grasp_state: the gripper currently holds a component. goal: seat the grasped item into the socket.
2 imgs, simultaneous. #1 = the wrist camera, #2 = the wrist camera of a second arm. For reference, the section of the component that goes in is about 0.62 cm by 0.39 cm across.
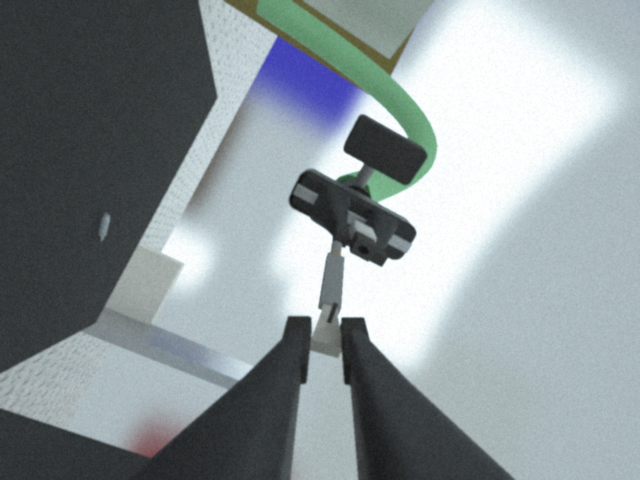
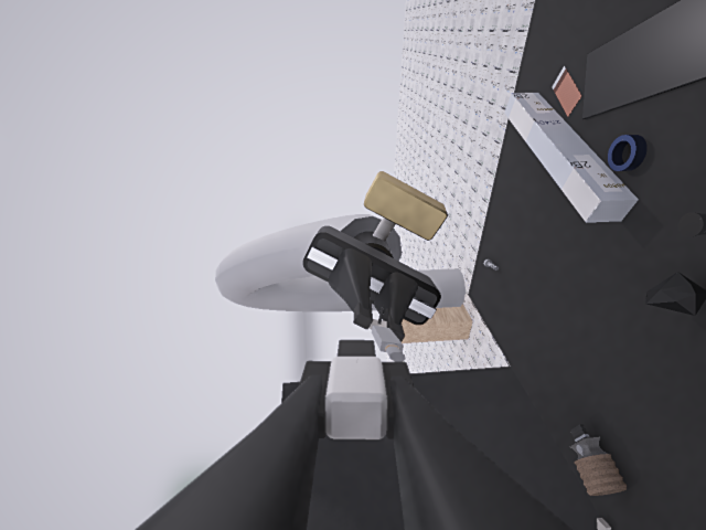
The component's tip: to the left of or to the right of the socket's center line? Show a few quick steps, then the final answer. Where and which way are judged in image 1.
Tip at [336, 244], socket at [363, 250]
Gap along the axis ≈ 3.5 mm
Pushed straight in, it lands at [336, 242]
Its miss has a component of 25.5 px to the left
Scale that way ≈ 1.78 px/mm
Offset = 25.5 / 1.78 = 14.3 mm
=> Left
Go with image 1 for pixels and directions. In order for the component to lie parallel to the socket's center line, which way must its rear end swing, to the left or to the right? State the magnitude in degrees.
4° right
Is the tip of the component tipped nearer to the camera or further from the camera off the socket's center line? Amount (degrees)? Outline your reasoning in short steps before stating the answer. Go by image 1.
If it were straight, the component would be seen about 17° from end-on
It's seen about 28° from end-on
Its rear end leans 28 - 17 = 11° further from the camera, so its tip points nearer to the camera
=> 11° nearer
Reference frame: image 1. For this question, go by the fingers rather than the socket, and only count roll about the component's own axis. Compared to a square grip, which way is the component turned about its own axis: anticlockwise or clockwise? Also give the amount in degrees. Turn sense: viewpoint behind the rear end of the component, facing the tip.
15° clockwise
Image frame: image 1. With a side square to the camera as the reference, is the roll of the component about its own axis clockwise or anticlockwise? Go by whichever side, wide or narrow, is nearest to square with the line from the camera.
Clockwise
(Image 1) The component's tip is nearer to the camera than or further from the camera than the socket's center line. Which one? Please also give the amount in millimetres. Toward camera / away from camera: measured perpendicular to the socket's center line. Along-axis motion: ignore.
6.4 mm nearer
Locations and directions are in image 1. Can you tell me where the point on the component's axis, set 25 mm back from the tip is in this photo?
[334, 268]
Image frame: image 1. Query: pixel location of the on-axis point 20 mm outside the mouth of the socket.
[366, 262]
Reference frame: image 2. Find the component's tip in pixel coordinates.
[397, 357]
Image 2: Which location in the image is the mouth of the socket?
[356, 352]
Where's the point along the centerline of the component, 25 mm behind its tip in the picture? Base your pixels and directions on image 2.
[388, 342]
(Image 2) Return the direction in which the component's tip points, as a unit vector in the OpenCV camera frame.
[0.03, 0.03, -1.00]
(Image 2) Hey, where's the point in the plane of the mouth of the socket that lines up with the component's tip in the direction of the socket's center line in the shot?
[398, 361]
